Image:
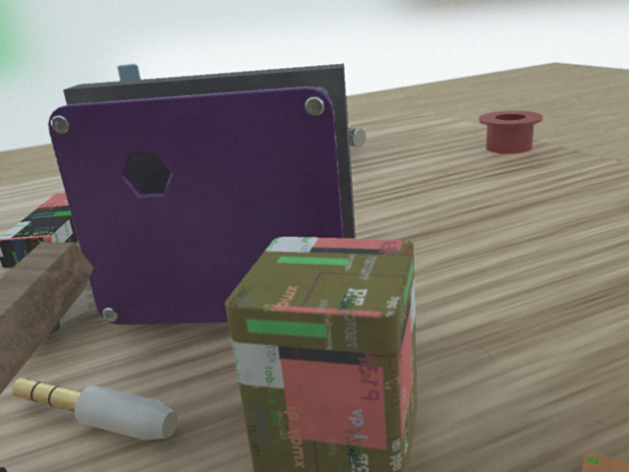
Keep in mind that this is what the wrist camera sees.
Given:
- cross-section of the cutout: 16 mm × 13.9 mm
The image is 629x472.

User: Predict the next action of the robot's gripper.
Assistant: Swing the held hexagonal peg's rear end 5° to the left, pivoting on its tip. Turn it 5° anticlockwise, as seen from its rear end. Shift the held hexagonal peg 2.6 mm to the right and 7.2 mm toward the top of the picture. Then push it straight in.
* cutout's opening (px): (146, 174)
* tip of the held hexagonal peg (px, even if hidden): (63, 266)
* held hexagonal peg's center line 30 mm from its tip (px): (1, 331)
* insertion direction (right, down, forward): [0.09, -0.40, 0.91]
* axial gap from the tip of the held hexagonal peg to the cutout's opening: 52.3 mm
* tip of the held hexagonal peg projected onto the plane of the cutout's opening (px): (141, 195)
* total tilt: 5°
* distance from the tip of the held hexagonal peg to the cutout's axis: 7.7 mm
